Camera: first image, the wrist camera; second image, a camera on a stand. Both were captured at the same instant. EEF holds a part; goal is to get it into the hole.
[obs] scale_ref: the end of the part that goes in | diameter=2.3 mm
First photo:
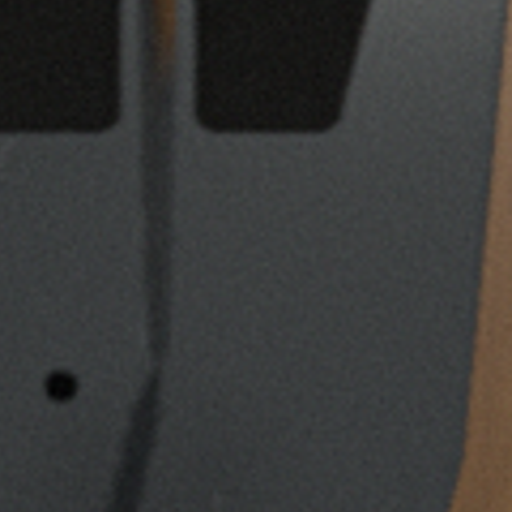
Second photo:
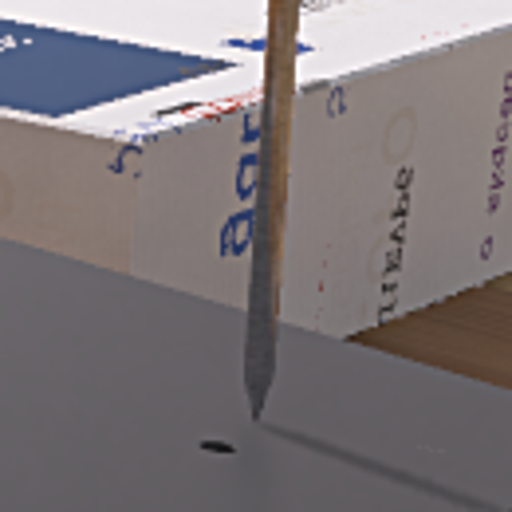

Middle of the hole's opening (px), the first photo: (60, 386)
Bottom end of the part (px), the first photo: (157, 363)
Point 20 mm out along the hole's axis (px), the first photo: (49, 260)
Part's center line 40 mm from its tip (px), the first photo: (157, 28)
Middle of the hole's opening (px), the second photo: (219, 446)
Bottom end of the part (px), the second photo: (255, 420)
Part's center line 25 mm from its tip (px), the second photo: (278, 80)
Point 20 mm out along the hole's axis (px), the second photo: (251, 173)
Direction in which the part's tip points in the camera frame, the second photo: [-0.01, 0.94, 0.33]
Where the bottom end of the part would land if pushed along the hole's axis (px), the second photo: (255, 422)
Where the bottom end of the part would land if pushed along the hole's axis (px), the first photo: (157, 364)
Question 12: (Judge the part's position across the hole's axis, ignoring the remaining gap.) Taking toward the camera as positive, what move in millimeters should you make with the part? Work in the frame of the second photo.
7.5 mm
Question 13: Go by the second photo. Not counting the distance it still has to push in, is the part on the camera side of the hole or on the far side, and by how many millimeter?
On the far side, 7.5 mm.
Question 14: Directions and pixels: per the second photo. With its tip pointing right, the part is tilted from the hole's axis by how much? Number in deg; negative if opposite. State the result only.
2.9
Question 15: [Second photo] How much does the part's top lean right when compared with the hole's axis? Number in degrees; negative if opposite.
-2.9
